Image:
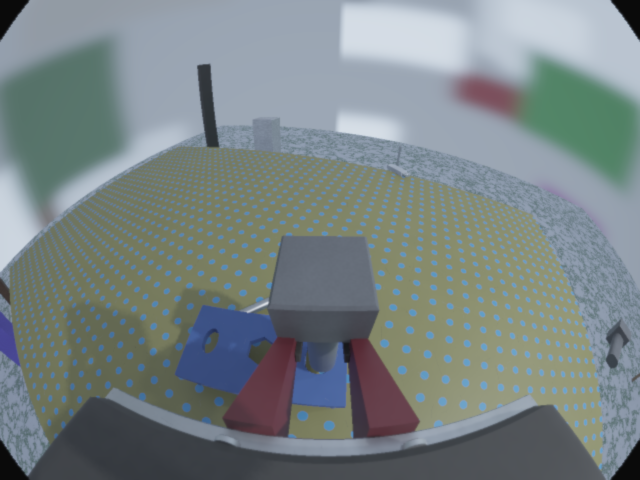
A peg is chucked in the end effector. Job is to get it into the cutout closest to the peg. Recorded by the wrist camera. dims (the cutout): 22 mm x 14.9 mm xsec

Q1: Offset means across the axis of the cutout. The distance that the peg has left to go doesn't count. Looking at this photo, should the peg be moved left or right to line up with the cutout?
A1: It should be moved left.

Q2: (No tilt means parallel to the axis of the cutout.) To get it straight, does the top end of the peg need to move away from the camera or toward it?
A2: Away

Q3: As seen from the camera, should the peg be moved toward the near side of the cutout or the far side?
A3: far

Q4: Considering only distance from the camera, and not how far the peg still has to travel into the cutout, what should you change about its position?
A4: Move it farther from the camera

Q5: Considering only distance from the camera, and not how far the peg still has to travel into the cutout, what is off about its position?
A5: It is too close to the camera

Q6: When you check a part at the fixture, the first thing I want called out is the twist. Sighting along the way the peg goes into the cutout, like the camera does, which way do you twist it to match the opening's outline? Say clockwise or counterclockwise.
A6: clockwise

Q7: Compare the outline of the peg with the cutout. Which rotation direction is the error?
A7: Counterclockwise

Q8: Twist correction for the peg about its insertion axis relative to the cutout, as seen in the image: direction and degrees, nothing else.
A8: clockwise 3°
